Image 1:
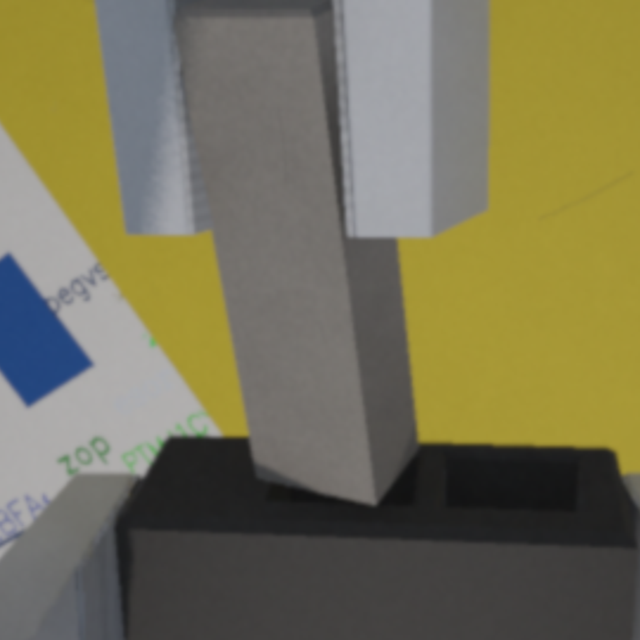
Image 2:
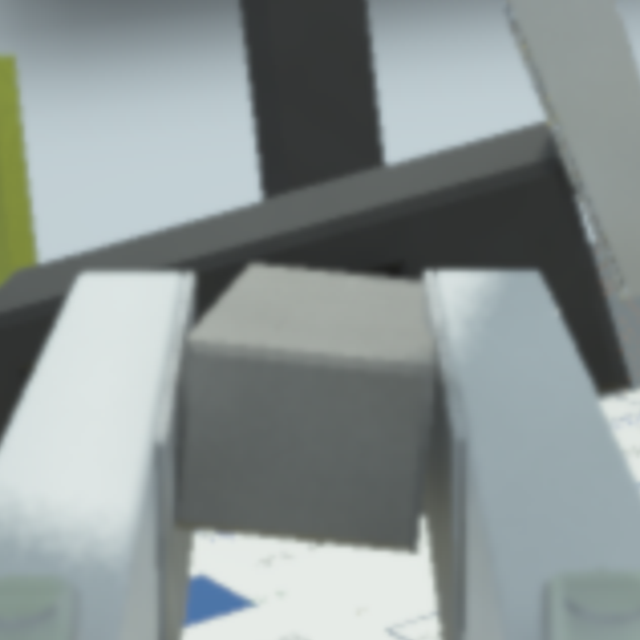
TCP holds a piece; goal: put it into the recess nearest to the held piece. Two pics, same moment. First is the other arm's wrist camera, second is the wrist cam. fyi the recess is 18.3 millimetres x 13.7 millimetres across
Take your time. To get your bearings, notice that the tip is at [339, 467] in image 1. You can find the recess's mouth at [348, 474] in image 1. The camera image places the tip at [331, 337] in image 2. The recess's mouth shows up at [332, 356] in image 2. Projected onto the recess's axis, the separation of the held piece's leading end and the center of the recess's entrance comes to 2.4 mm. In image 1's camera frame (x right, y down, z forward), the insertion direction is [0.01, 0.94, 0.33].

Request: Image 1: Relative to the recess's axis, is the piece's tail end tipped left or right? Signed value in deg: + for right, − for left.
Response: -5

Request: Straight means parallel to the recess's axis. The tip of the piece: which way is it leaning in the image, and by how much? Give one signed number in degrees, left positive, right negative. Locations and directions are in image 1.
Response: -5°

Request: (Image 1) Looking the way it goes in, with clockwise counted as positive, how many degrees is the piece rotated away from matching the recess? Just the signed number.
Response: +22

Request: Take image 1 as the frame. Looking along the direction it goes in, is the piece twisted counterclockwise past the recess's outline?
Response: No.

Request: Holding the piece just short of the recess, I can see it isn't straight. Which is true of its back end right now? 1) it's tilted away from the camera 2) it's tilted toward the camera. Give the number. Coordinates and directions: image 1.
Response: 2

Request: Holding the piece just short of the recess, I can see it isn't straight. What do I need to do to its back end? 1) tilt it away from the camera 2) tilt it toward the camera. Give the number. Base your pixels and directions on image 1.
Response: 1

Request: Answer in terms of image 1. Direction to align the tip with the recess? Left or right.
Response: Right

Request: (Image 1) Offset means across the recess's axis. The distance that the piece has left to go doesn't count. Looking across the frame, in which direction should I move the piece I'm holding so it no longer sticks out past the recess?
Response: To the right.

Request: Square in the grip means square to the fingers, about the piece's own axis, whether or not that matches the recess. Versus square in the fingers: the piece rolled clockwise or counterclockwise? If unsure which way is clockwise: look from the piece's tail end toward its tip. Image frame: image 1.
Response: Clockwise

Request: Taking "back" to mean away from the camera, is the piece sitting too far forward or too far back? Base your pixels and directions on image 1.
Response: too far forward

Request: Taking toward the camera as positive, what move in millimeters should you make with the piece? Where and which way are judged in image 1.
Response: -2.4 mm
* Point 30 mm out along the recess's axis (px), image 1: [342, 262]
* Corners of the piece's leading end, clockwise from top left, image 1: [308, 433], [412, 454], [374, 504], [265, 480]
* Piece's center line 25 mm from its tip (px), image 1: [315, 298]
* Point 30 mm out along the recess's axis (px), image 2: [307, 451]
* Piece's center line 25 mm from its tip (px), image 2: [321, 372]
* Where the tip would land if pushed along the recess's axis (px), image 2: [333, 331]
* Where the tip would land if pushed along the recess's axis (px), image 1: [339, 483]
